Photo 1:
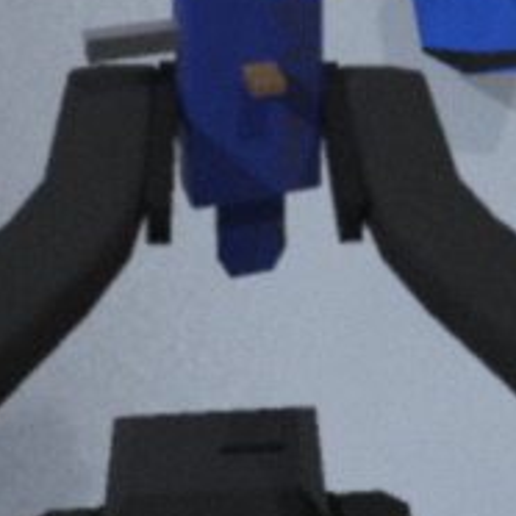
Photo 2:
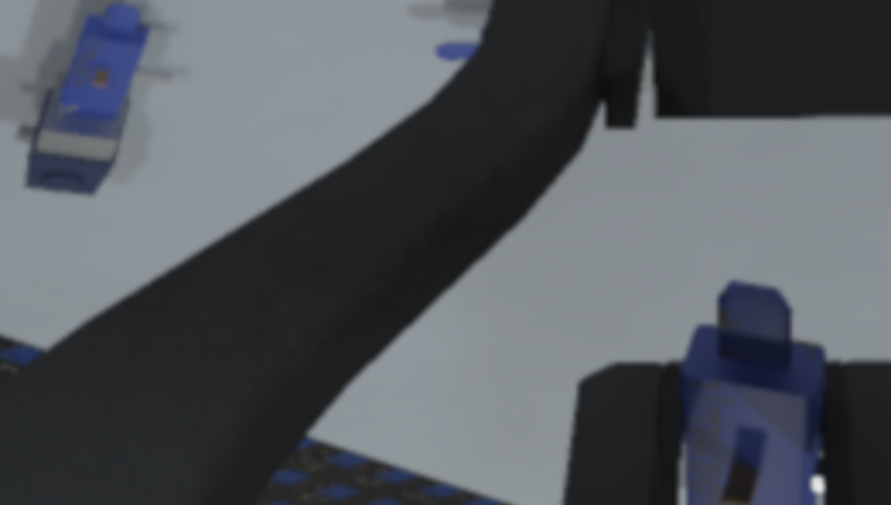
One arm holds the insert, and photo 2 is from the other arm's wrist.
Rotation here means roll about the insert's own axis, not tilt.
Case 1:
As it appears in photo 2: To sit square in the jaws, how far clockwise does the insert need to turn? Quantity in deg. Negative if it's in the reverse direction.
-14

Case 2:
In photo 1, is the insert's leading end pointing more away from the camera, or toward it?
away

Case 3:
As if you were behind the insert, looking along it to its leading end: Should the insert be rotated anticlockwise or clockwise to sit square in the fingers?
clockwise

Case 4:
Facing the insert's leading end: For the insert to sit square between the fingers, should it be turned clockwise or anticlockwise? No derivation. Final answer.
anticlockwise

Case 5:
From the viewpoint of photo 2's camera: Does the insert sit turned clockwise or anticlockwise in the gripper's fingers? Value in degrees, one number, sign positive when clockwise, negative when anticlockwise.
14
